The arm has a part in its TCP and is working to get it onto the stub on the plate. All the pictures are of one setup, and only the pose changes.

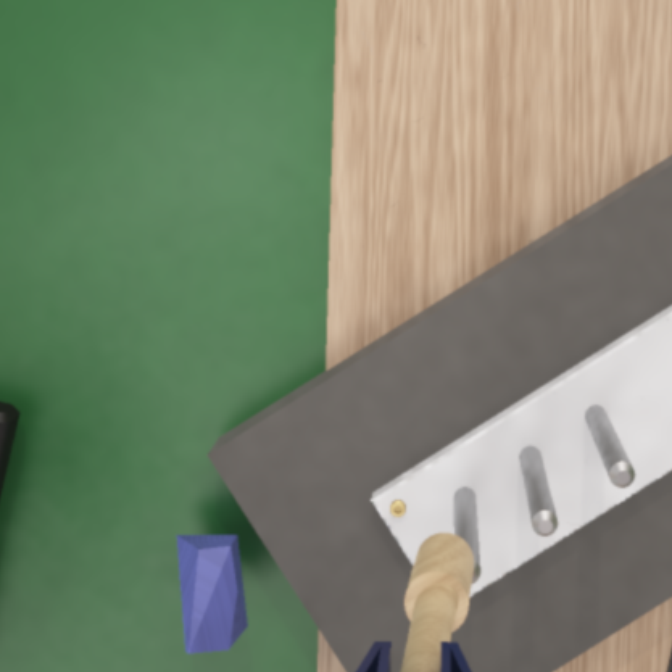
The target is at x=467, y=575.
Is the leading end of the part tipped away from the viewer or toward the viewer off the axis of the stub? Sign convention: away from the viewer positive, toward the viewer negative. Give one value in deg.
2

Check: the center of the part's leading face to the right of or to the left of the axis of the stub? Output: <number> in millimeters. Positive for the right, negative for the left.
-5.3
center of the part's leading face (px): x=445, y=561
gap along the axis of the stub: 1.0 mm

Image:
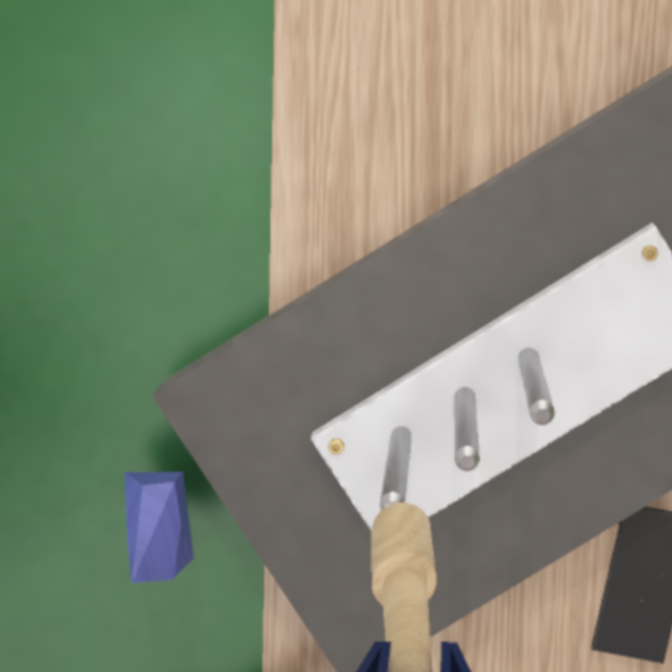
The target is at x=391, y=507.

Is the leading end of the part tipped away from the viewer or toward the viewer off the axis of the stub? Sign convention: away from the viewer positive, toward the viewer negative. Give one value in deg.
-4

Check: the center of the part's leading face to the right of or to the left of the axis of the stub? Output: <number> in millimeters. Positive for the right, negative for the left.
2.7
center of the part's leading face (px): x=400, y=528
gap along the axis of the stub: 9.4 mm

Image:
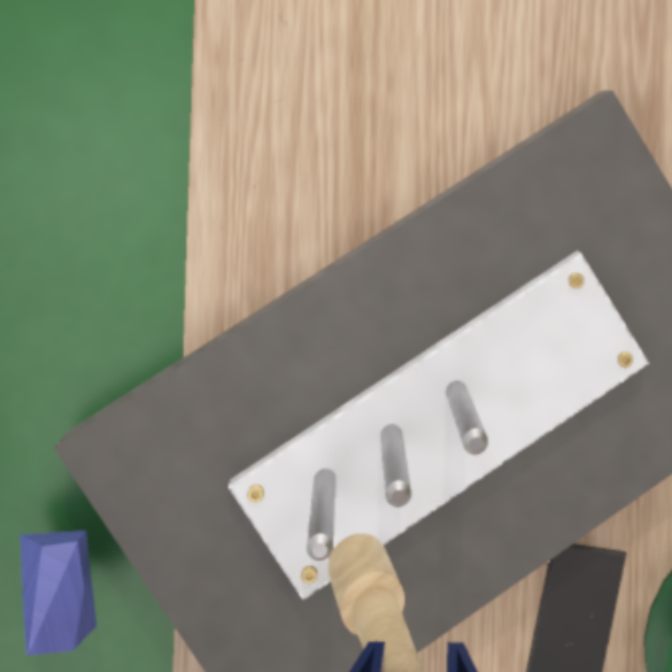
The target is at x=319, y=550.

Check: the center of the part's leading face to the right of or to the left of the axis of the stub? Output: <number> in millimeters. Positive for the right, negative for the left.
8.6
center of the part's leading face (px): x=357, y=562
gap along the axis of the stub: 1.3 mm

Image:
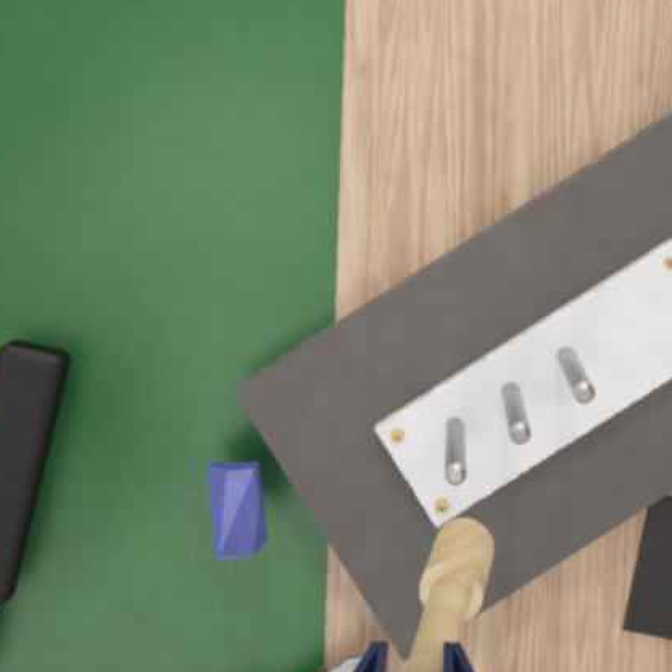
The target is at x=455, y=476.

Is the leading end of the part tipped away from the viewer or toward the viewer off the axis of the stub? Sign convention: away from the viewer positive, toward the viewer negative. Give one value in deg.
-4

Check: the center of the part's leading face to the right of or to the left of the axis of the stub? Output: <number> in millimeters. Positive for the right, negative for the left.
2.0
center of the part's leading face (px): x=465, y=545
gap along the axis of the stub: 44.3 mm

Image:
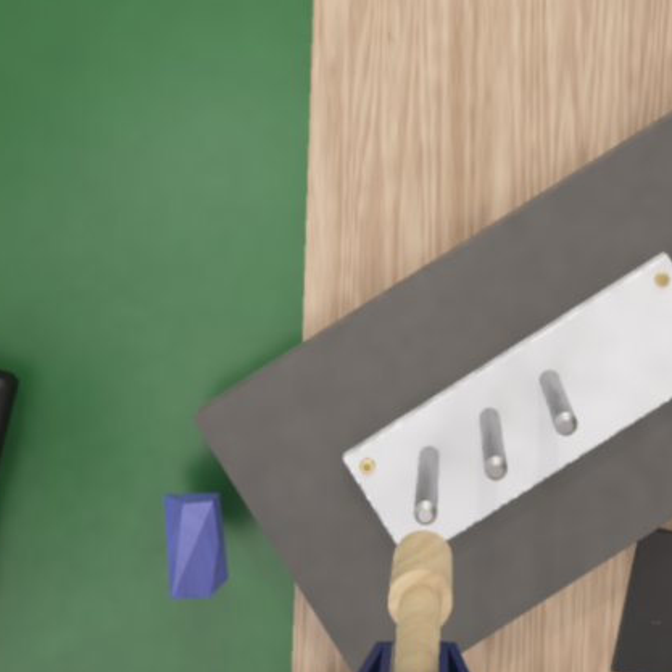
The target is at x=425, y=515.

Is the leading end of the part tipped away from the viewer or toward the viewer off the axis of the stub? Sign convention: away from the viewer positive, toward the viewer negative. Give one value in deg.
0

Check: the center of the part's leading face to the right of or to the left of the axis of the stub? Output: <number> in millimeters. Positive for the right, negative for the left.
0.0
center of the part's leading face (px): x=422, y=558
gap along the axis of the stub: 22.3 mm

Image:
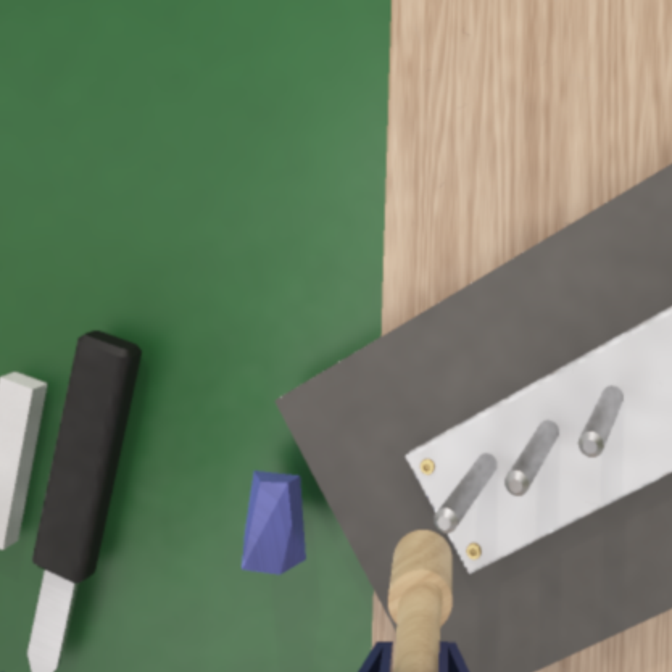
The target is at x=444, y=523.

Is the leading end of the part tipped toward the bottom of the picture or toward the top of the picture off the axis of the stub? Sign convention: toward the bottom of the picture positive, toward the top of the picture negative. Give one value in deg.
0

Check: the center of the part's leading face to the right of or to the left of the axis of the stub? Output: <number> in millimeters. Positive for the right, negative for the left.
-0.2
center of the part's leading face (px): x=422, y=558
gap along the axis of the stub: 15.2 mm

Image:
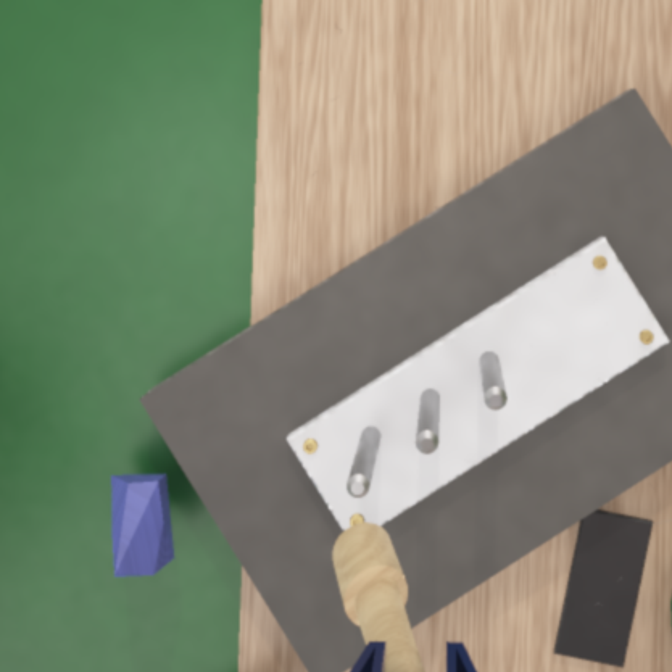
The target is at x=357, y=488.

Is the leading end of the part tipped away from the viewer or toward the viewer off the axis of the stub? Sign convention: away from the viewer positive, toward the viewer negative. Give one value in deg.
-1

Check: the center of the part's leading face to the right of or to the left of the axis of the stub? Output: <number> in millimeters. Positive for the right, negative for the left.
4.5
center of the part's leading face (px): x=361, y=550
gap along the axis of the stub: 29.2 mm

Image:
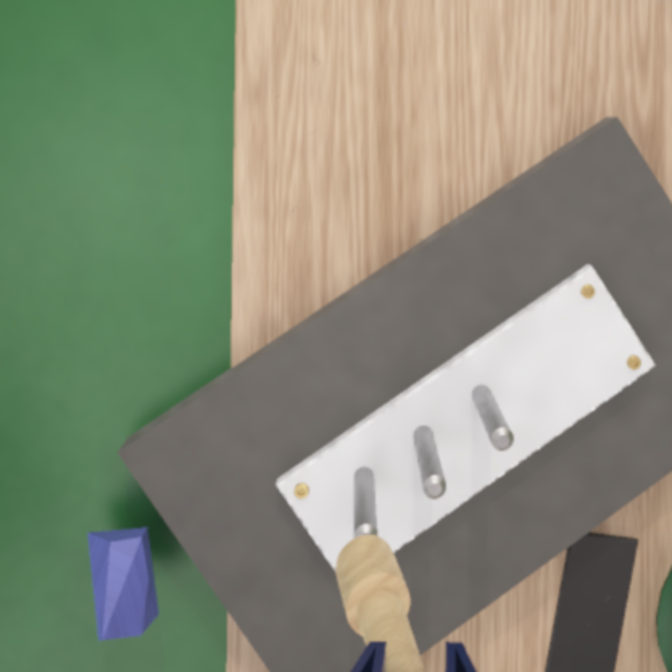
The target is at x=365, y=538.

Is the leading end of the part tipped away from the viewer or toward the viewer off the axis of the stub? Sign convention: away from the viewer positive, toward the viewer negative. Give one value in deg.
0

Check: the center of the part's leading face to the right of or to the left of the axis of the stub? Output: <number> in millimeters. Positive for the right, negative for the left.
-0.5
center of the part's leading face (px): x=364, y=563
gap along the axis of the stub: 25.2 mm
